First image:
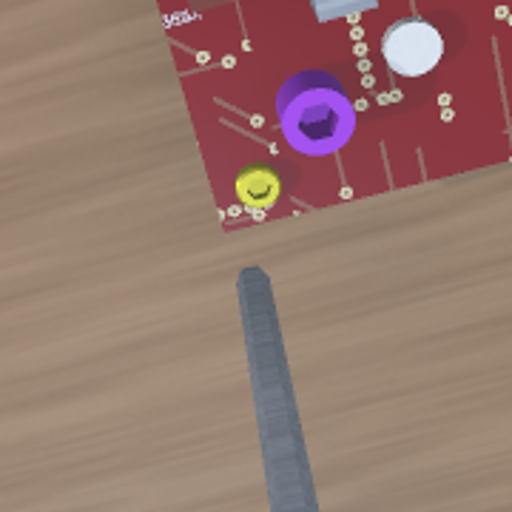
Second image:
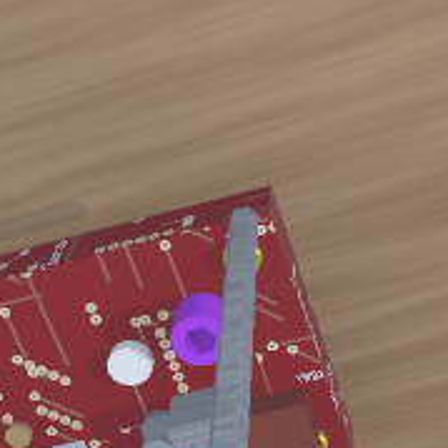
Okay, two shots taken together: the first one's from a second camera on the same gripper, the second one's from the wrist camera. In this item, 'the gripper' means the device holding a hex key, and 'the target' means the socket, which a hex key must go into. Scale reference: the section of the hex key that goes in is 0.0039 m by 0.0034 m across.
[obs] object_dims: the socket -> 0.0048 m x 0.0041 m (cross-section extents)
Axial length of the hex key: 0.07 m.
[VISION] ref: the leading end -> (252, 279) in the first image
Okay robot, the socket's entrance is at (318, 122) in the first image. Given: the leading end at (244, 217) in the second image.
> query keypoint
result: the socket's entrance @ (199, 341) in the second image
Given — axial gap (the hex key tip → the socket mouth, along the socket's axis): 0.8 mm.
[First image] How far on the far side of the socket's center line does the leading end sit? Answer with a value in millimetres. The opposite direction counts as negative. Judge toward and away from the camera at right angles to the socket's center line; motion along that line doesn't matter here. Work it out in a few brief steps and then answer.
The first image: leading end at (252, 279), socket at (318, 122)
The second image: leading end at (244, 217), socket at (199, 341)
Let g be the gap along the axis, d the offset away from the first image's camera, and s the offset to the right in the first image
s ≈ -11.8 mm
In the first image it looks 14.5 mm out along the axis: 0.43 g + 0.9 d + 0.1 s = 14.5
In the second image it looks -16.2 mm out along the axis: 0.59 g - 0.72 d + 0.36 s = -16.2
Solving: g = 0.6 mm, d = 17.1 mm
Answer: 17.1
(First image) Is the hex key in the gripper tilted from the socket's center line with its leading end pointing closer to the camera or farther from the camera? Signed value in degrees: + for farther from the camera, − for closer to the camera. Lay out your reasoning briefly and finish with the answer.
If it were straight, the hex key would be seen about 32° from end-on
It's seen about 27° from end-on
Its rear end leans 32 - 27 = 5° closer to the camera, so its leading end points farther from the camera
Answer: 5
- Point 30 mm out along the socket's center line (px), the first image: (371, 261)
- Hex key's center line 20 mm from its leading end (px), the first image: (268, 368)
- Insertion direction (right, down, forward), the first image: [-0.01, -0.37, 0.93]
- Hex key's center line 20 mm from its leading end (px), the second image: (237, 318)
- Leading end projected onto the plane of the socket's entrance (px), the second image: (244, 214)
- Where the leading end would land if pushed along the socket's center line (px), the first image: (251, 275)
